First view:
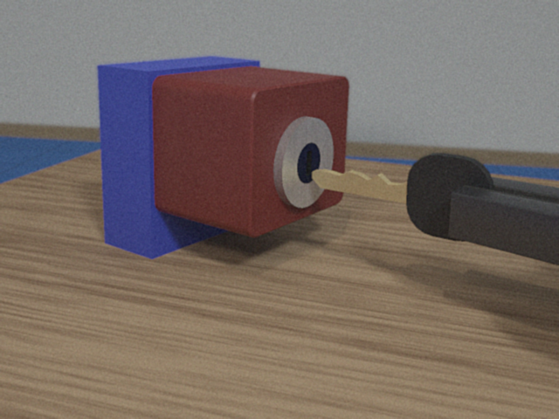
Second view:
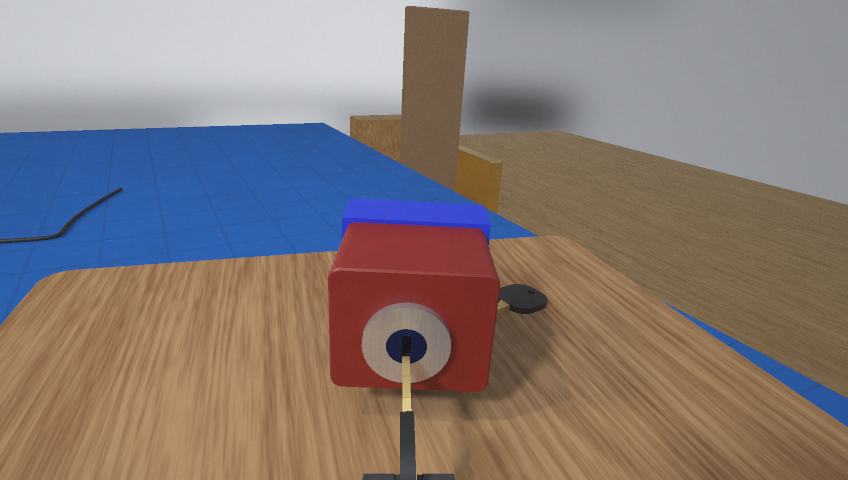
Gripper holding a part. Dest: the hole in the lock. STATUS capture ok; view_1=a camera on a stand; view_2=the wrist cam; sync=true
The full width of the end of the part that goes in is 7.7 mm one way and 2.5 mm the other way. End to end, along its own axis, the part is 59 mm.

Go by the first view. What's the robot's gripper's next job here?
Roll the part 3° clockwise, as seen from its tail end. Move the part 3.2 mm toward the top of the picture and 1.0 mm to the near side. Then guide it straight in.
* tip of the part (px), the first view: [314, 174]
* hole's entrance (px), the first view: [308, 163]
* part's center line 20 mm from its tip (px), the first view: [369, 183]
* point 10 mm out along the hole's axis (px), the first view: [334, 168]
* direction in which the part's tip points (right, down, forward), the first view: [-0.83, -0.17, 0.54]
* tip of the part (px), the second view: [405, 359]
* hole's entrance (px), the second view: [406, 346]
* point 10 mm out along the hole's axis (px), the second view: [405, 365]
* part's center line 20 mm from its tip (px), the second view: [406, 400]
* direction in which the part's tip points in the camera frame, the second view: [-0.05, -0.37, 0.93]
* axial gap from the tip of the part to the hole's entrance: 2.3 mm
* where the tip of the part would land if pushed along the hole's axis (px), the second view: [406, 355]
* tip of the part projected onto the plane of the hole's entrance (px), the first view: [308, 173]
